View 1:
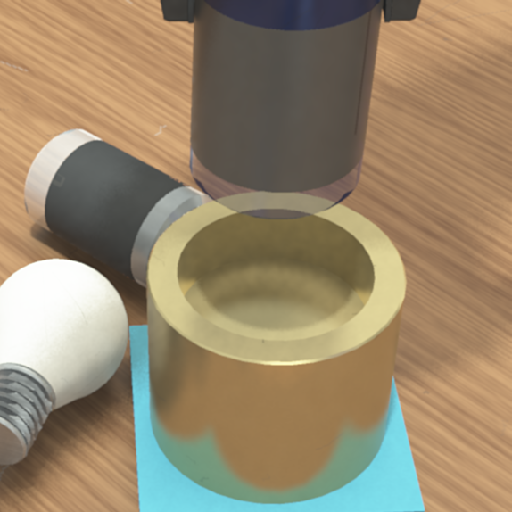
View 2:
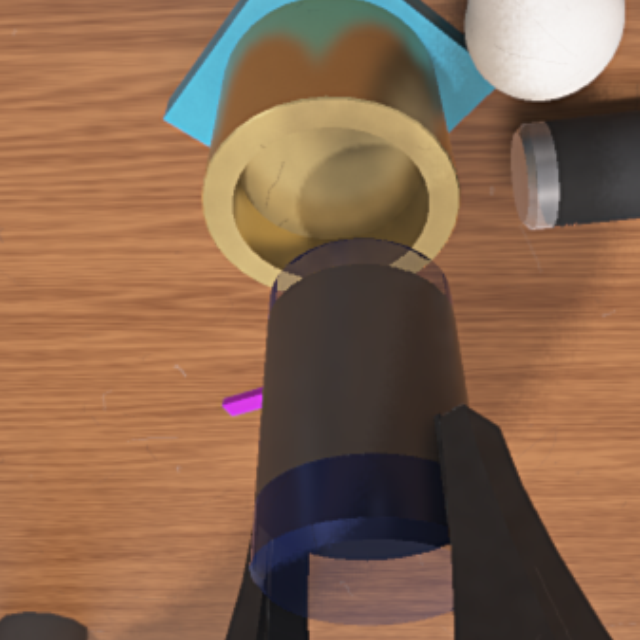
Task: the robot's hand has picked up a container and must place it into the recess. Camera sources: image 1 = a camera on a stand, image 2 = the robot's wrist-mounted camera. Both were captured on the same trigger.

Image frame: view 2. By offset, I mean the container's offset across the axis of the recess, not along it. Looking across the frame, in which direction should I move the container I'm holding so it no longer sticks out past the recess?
To the left.

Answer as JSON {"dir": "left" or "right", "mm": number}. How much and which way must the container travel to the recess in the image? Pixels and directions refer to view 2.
{"dir": "left", "mm": 5}

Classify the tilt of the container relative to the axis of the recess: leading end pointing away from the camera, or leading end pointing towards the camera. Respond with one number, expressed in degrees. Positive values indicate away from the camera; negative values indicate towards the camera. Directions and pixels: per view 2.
-1.5

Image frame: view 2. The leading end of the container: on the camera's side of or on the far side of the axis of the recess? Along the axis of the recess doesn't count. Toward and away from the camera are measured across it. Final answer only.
Far side

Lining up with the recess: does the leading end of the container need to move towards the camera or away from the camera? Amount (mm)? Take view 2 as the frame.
4 mm towards
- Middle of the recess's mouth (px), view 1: (275, 271)
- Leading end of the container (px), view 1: (274, 171)
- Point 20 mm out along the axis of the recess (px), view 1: (279, 198)
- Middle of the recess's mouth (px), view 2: (330, 211)
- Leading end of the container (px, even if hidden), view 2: (359, 296)
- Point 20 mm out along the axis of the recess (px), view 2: (331, 277)
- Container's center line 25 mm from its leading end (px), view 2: (364, 404)
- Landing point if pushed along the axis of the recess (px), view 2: (356, 224)
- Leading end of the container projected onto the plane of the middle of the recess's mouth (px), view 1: (270, 250)

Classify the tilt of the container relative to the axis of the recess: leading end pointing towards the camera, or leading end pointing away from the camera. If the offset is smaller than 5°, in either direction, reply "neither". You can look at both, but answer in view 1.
neither

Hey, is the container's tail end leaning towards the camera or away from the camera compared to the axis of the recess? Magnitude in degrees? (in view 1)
1.0° away
